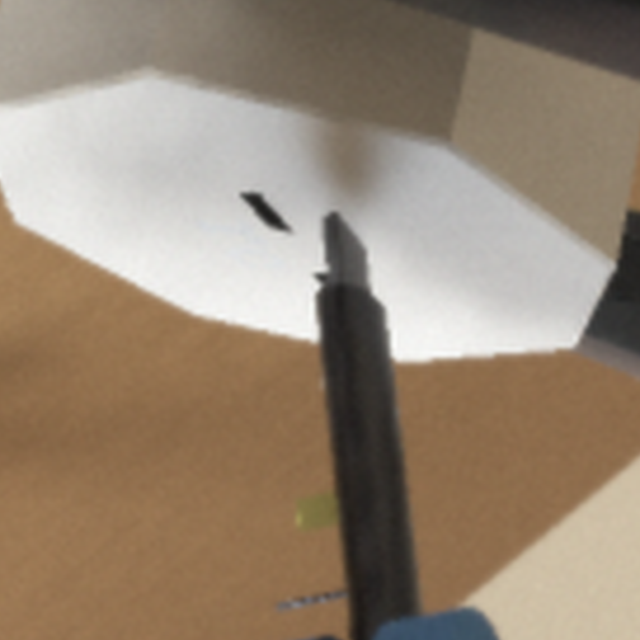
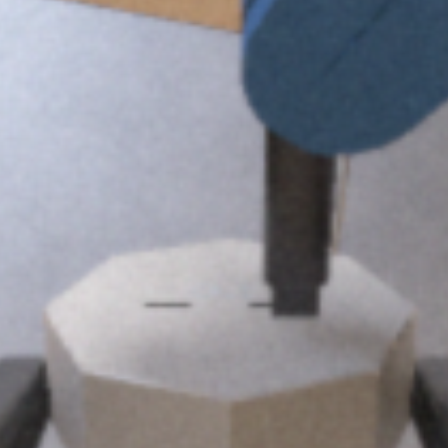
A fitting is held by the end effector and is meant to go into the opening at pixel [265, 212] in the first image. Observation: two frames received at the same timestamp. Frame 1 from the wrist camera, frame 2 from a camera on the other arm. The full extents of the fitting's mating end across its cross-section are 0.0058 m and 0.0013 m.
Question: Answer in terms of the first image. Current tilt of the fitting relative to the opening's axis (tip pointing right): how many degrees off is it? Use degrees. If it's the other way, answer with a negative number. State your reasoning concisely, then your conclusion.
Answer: Tip at (342, 231)
20 mm back along its center line: (375, 514)
If it were straight, that would be at (278, 518)
The difference has a component of 91.5 px right
At about 15.96 px/mm, that's 91.5 / 15.96 = 5.7 mm
Its rear end leans asin(5.7 / 20) = 17° that way, so its tip points left
=> -17
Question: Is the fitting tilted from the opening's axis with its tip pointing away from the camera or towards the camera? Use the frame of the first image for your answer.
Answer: away
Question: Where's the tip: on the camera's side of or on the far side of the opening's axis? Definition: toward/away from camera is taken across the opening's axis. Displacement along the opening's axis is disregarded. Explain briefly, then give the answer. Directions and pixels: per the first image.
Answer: The first image: tip at (342, 231), opening at (265, 212)
The second image: tip at (294, 314), opening at (271, 304)
Let g be the gap along the axis, d the offset away from the first image's camera, and s the offset to the right in the first image
s ≈ 5.3 mm
In the first image it looks -0.1 mm out along the axis: 0.93 g + 0.36 d - 0.01 s = -0.1
In the second image it looks 2.7 mm across the axis (right is positive): -0.91 d - 0.42 s = 2.7
Solving: g = 2.0 mm, d = -5.4 mm
=> camera's side
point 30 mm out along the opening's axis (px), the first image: (166, 633)
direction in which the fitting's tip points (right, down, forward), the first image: [-0.15, -0.95, 0.28]
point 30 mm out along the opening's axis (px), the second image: (274, 71)
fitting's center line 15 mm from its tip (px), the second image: (298, 217)
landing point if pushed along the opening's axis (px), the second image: (293, 329)
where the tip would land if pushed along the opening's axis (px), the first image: (348, 203)
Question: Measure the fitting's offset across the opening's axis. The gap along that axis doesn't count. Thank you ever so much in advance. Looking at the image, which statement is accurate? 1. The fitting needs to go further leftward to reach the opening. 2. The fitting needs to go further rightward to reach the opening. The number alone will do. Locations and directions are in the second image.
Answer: 1
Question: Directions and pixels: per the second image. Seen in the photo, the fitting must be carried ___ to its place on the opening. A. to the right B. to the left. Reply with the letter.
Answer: B
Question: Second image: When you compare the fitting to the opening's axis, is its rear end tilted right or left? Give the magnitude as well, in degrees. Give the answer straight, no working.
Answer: 1° right
